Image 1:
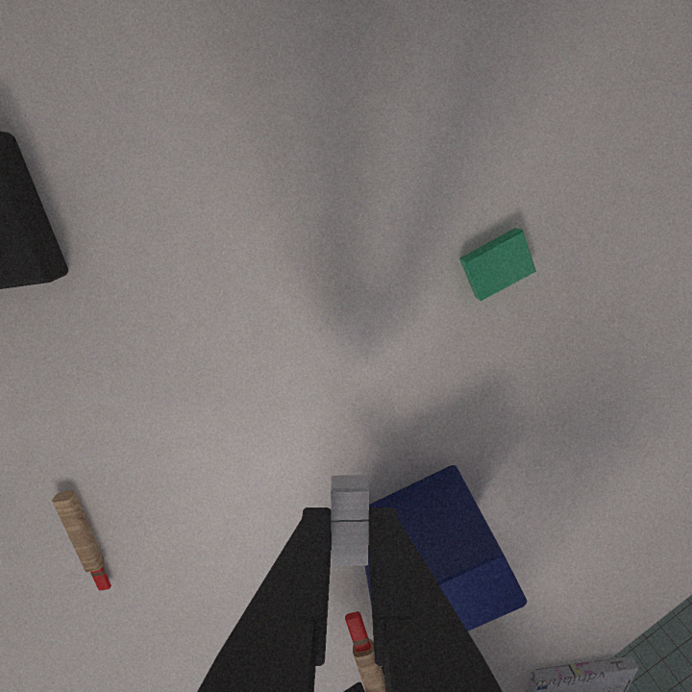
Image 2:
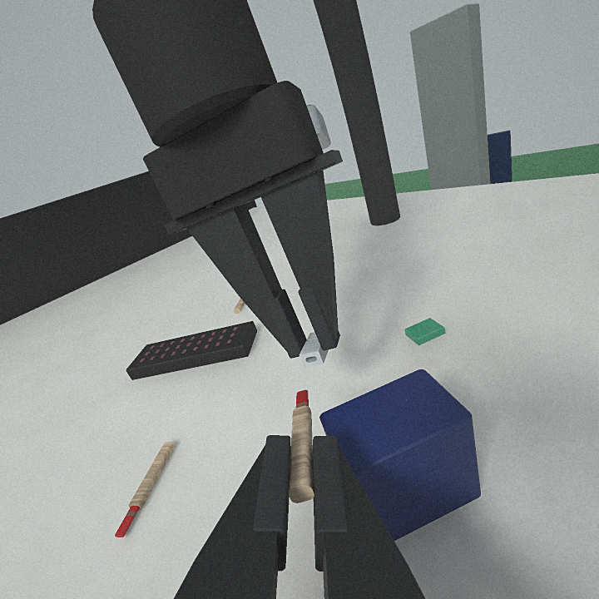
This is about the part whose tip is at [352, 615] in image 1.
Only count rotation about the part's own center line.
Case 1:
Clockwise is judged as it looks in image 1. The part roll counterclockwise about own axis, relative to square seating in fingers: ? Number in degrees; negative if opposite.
-19.9
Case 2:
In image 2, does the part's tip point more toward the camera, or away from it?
Away
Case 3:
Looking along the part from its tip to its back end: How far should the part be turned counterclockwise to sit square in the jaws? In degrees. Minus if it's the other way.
19.9
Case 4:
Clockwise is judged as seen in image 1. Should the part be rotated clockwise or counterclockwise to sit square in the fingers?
Counterclockwise
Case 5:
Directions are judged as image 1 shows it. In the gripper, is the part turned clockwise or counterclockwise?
Clockwise
